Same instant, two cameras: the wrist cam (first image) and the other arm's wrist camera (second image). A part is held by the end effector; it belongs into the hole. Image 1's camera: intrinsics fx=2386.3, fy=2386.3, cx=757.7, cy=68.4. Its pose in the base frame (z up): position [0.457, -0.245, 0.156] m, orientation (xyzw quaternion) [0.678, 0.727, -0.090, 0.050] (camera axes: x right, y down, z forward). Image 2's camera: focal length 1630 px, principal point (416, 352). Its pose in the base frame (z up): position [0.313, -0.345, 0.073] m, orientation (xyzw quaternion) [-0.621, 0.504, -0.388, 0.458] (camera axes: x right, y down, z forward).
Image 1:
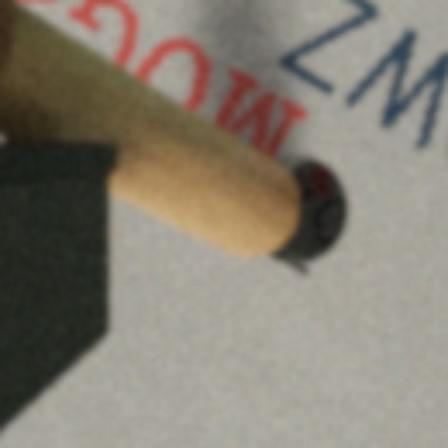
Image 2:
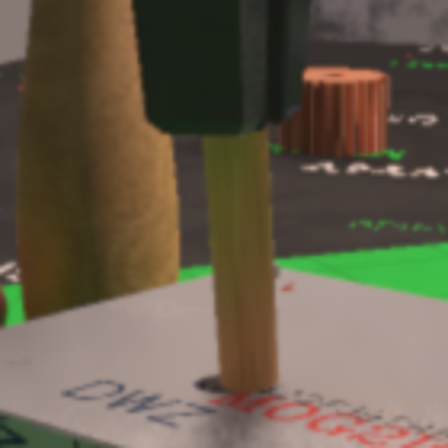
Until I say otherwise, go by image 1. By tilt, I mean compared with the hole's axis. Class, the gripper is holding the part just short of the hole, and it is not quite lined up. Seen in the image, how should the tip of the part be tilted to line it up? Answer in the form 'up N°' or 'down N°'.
up 12°

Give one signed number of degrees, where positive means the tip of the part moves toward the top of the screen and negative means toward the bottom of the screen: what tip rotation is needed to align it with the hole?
12

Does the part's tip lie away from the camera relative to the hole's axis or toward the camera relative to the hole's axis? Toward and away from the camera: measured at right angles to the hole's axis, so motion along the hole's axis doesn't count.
Away

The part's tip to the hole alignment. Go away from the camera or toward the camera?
Toward
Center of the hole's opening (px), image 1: (296, 209)
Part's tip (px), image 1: (252, 207)
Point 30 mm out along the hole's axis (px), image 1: (45, 206)
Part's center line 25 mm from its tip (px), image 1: (48, 93)
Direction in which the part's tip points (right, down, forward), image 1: [0.19, 0.28, 0.94]
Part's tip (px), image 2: (249, 378)
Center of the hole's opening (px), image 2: (225, 384)
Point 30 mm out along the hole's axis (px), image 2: (221, 78)
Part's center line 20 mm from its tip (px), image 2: (238, 190)
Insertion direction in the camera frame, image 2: [-0.02, 0.96, 0.28]
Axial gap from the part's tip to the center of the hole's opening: 0.8 mm
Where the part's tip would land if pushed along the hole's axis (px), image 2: (249, 385)
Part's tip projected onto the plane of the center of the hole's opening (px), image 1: (257, 208)

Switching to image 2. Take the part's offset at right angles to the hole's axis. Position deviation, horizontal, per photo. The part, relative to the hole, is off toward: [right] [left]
Right

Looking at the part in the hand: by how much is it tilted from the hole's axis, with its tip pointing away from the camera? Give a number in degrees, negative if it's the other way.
12
